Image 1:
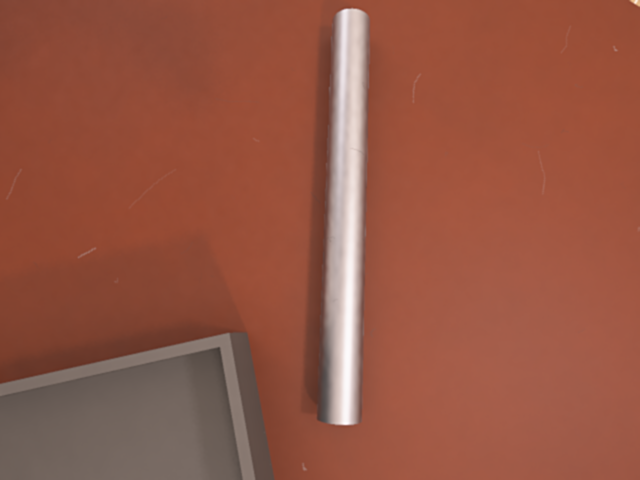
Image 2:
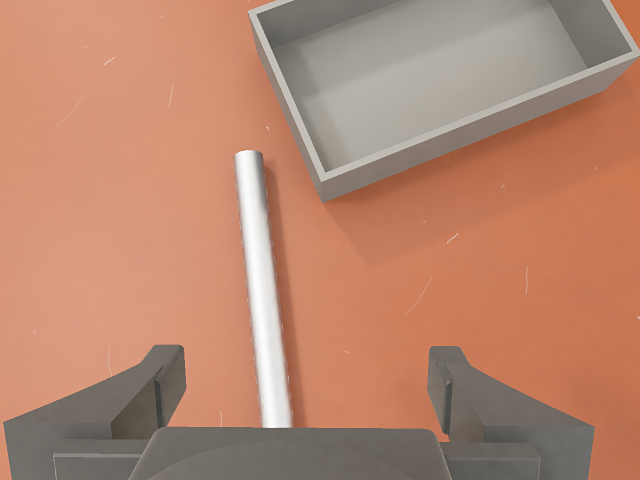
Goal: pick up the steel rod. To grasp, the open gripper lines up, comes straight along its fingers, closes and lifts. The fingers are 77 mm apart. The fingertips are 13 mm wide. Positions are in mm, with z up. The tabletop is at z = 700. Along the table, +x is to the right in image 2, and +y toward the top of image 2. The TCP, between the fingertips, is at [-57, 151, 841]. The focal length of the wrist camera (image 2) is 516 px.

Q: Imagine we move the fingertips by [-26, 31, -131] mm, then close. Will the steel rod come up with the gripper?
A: Yes

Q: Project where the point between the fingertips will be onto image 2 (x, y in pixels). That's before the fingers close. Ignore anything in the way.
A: [270, 305]
